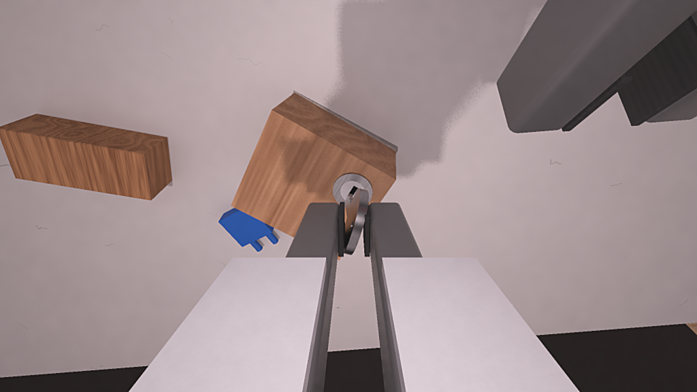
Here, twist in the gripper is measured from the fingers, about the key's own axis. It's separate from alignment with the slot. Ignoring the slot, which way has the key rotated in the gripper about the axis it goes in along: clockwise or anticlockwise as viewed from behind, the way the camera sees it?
clockwise

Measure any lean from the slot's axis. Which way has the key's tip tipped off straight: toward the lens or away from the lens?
Away from the lens, by 18°.

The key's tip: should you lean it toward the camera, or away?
toward

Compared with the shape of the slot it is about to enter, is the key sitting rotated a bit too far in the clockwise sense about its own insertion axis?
No

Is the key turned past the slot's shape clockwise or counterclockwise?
counterclockwise

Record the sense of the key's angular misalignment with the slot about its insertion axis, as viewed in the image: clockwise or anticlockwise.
anticlockwise

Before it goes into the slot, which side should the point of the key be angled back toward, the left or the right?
It should be angled back toward the right.

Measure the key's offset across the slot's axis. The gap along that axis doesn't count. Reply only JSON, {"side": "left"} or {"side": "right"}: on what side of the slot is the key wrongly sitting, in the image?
{"side": "left"}

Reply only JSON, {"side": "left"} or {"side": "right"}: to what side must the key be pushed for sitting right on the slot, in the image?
{"side": "right"}

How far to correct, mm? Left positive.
-1.3 mm
